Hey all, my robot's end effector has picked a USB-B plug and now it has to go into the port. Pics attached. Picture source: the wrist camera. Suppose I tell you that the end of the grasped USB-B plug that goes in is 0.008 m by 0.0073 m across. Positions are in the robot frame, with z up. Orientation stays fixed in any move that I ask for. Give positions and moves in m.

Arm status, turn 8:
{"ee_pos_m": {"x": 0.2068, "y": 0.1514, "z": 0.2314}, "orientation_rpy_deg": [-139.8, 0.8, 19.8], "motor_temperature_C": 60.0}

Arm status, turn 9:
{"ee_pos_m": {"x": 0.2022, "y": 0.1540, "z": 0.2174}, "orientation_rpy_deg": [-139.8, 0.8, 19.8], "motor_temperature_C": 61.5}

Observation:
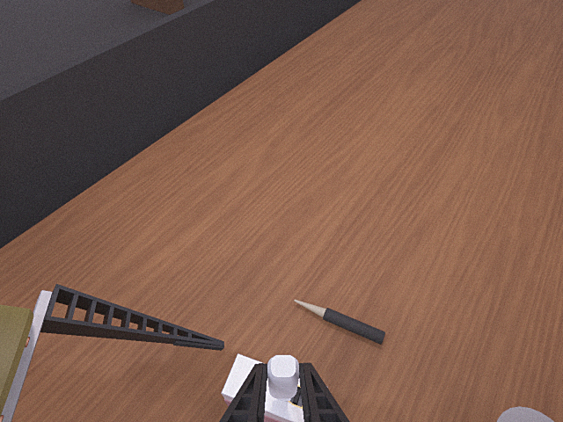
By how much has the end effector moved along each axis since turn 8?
{"x": -0.0046, "y": 0.0026, "z": -0.0140}

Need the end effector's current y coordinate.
0.1540 m
